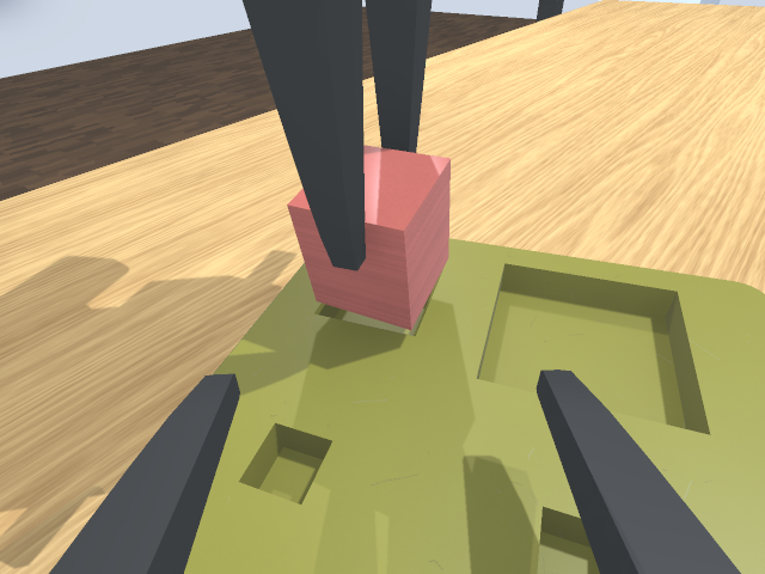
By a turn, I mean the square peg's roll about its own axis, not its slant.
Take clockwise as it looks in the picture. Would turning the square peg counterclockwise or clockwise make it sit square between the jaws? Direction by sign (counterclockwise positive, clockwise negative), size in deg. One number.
6
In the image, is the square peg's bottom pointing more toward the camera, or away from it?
away
